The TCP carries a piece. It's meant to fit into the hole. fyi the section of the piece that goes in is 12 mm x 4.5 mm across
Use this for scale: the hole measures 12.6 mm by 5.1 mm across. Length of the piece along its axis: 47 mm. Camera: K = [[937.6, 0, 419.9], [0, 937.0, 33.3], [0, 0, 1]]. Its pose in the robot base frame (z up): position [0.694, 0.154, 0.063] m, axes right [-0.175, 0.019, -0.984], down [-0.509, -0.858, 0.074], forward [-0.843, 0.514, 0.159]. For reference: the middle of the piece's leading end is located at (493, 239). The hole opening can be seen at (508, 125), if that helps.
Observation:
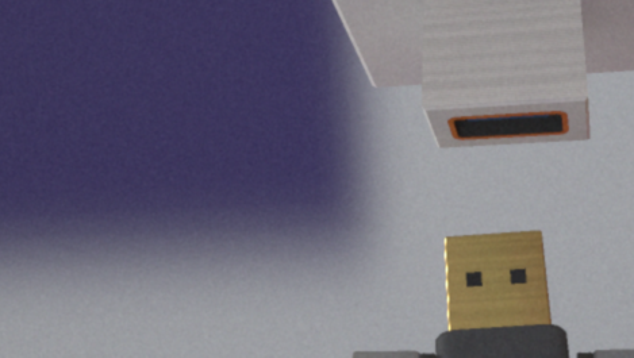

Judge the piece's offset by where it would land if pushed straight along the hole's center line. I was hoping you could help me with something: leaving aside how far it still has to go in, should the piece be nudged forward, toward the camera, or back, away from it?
forward
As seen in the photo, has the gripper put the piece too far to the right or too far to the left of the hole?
It has put it too far to the left.
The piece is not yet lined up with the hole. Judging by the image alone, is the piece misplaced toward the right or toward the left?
Toward the left
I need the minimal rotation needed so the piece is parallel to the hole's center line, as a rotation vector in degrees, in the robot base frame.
[-3, 0, -2]
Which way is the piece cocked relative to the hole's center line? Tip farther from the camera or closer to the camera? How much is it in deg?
farther, 3°
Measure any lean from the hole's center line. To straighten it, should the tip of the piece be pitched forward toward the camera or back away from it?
The tip should be pitched forward toward the camera.
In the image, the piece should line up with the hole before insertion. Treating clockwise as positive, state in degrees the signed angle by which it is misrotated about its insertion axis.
+3°
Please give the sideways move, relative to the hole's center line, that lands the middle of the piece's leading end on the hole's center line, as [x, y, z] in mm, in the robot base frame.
[12.7, 0.0, -3.4]
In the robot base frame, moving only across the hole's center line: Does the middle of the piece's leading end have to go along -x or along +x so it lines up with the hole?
+x
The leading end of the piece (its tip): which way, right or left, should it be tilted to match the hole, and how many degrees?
Right, 3°
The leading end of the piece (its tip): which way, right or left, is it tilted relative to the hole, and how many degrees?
Left, 3°
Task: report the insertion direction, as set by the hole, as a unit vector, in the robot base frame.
[0.00, 1.00, 0.00]
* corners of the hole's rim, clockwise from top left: (452, 119), (561, 113), (563, 131), (458, 137)
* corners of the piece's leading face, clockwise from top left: (444, 235), (541, 229), (542, 242), (447, 249)
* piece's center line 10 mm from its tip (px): (499, 319)
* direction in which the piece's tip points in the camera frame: [-0.03, -0.83, 0.56]
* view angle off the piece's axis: 69°
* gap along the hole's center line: 9 mm
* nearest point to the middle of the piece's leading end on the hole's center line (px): (511, 201)
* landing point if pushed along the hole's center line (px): (492, 169)
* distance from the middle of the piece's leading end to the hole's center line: 13 mm
